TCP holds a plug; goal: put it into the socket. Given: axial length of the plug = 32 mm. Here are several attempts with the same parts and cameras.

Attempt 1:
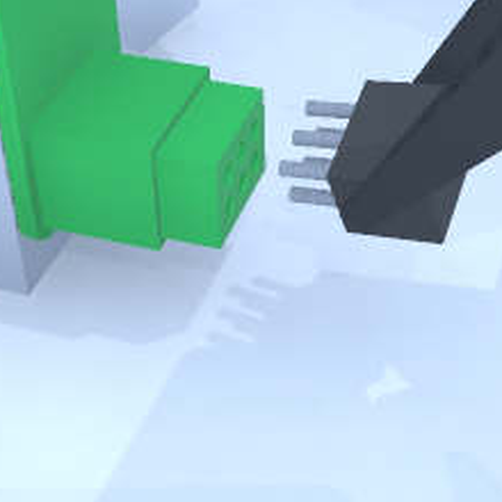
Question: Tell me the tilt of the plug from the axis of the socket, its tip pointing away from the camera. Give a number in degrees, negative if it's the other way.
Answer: 10
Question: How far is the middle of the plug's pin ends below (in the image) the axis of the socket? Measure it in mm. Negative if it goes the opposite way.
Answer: -5.4
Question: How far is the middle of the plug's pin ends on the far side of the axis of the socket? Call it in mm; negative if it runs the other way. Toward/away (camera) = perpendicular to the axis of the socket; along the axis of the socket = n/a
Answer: -3.6
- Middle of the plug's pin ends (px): [300, 150]

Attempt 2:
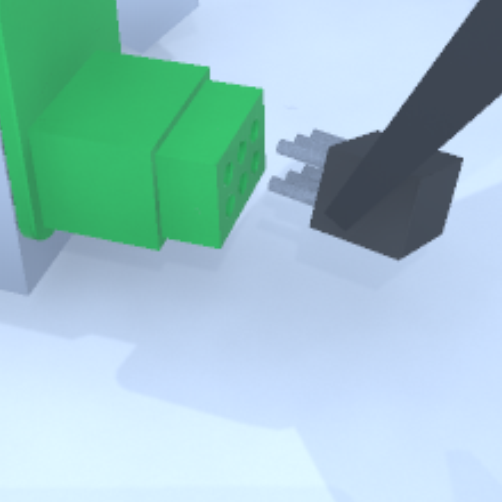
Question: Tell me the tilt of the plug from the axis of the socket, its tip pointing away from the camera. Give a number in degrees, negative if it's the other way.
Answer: 8
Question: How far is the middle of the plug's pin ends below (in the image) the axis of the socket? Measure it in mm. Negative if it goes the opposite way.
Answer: -3.6
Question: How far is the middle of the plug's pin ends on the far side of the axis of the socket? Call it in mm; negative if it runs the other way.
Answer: 5.3
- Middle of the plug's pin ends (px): [292, 159]

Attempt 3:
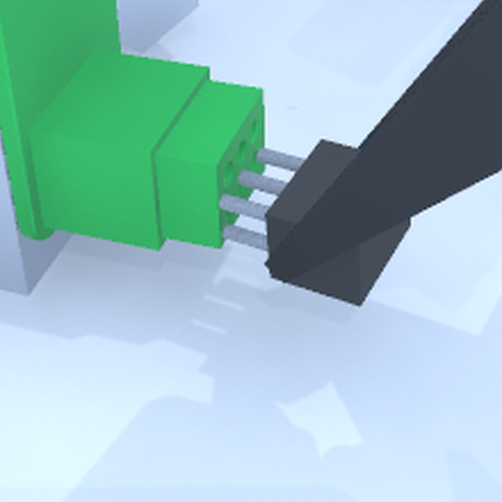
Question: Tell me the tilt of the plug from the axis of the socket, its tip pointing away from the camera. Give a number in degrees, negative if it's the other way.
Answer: 7
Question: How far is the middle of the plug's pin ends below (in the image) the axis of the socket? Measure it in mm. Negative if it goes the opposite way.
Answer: 5.0
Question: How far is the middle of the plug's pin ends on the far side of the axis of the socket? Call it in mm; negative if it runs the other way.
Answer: -2.0
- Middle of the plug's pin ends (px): [243, 192]

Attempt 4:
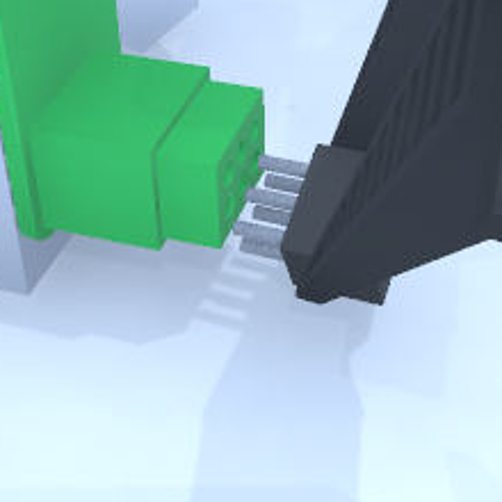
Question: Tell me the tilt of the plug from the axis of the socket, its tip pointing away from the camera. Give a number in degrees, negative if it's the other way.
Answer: 2
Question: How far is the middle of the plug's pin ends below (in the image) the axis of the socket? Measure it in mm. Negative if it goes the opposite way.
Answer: 6.9
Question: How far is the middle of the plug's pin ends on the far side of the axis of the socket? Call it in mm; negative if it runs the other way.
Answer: 6.2
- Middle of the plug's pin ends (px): [251, 203]

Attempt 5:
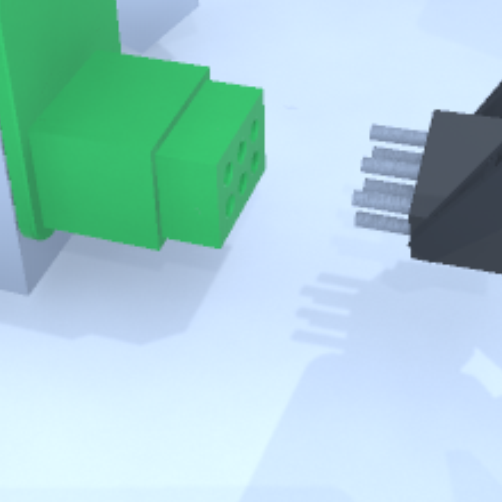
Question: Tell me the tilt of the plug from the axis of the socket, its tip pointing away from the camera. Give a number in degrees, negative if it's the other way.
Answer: -2
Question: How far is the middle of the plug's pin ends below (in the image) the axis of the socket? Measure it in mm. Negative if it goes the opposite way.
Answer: -2.8
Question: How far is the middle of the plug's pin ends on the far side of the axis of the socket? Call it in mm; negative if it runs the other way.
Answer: 2.7
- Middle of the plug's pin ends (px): [363, 175]

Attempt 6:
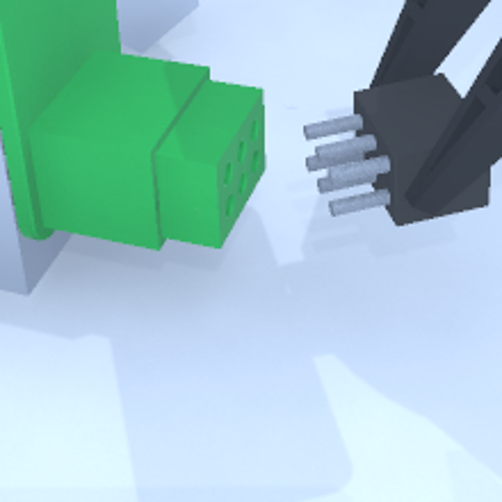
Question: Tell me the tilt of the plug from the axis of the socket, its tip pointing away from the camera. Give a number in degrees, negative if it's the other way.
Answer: -26
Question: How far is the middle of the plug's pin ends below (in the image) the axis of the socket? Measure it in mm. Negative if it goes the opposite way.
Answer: -2.1
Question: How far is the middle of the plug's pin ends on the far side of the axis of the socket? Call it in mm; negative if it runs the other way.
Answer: -1.8
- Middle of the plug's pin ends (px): [318, 170]

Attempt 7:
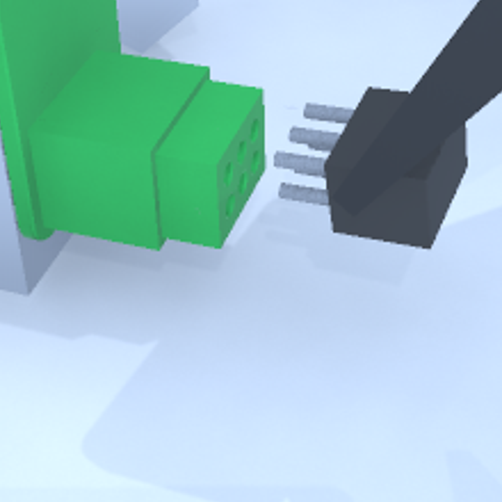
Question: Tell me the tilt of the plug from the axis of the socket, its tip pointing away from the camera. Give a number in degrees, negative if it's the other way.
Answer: 7
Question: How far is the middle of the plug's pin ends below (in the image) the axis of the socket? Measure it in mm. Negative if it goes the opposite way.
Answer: -5.3
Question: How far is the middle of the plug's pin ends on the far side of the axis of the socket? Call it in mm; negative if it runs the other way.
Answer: -4.1
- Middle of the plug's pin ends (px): [294, 150]

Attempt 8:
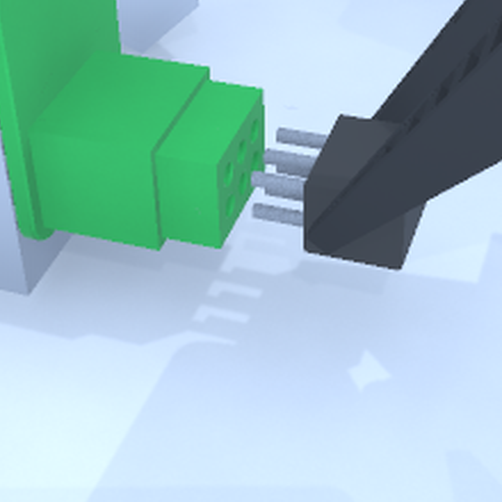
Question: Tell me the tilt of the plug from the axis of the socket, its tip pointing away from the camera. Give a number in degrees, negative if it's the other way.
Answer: 0
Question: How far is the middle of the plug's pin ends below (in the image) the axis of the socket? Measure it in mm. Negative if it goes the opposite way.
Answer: 0.0
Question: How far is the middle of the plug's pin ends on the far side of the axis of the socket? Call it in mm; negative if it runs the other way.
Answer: 0.0
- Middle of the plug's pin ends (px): [266, 171]
